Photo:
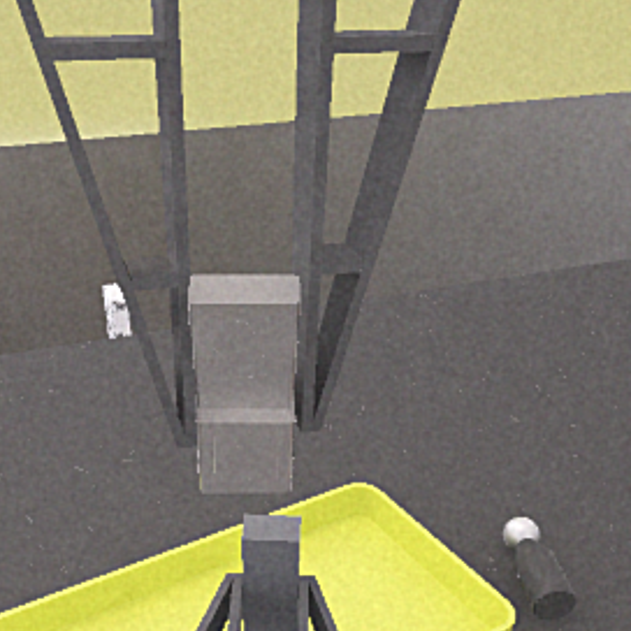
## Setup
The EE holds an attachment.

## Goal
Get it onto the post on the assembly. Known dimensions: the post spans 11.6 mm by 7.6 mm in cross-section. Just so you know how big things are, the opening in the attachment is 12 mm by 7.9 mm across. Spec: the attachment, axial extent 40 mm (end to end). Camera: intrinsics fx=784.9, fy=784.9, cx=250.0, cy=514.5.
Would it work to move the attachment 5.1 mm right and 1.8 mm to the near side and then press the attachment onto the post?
No. Swing the attachment's tail end 11 degrees to the far side, pivoting on its leading end. Turn it 3 degrees clockwise, as seen from its tail end. Then make that move, and guide it straight on.
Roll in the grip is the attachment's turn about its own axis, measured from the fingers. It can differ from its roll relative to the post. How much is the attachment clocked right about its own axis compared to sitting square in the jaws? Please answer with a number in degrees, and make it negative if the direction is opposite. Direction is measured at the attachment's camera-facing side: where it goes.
-13
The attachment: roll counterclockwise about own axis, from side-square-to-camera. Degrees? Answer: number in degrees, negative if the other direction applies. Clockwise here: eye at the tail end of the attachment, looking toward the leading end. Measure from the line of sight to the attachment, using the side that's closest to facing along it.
-1
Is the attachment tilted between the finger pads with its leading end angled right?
yes
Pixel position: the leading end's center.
[245, 468]
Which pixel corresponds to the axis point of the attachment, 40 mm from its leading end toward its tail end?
[244, 291]
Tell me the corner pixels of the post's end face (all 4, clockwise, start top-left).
[243, 514], [301, 516], [300, 541], [241, 539]
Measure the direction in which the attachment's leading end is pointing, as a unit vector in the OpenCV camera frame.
[0.00, 0.61, 0.79]
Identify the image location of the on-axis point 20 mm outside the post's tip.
[273, 446]
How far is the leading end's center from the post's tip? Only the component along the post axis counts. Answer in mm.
13.5 mm
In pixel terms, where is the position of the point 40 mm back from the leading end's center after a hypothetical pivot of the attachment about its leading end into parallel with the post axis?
[243, 265]
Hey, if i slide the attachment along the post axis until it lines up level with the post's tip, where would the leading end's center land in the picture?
[246, 521]
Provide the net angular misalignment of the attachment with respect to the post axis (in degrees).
11 degrees
